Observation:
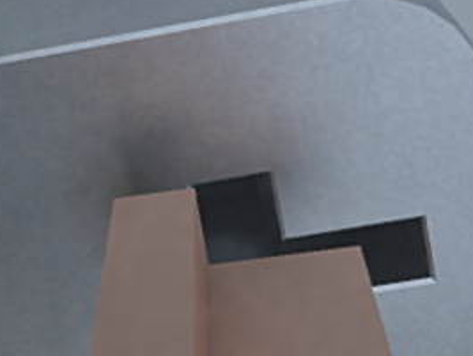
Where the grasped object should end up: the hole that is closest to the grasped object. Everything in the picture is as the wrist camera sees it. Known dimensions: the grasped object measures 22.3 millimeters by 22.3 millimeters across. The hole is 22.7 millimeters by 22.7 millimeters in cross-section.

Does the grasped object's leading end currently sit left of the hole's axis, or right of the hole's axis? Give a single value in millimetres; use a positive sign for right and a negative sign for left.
-7.3

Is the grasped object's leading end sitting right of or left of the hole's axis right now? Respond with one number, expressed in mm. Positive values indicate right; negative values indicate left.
-7.3

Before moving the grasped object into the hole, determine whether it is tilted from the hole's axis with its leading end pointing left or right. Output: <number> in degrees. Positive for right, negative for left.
+3

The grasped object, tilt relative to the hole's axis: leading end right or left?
right

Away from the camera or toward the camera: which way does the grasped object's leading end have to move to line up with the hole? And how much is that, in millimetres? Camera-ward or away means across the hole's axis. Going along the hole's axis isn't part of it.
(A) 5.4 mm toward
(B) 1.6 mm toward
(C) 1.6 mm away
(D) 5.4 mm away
D

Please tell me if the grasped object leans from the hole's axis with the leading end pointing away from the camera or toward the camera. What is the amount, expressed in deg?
away, 7°

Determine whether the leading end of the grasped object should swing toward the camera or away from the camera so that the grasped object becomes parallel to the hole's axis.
toward

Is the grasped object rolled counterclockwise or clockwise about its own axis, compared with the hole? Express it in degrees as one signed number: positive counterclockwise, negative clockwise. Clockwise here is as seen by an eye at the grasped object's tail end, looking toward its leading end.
0
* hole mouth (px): (318, 267)
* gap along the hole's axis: 10.1 mm
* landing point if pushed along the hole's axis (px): (236, 238)
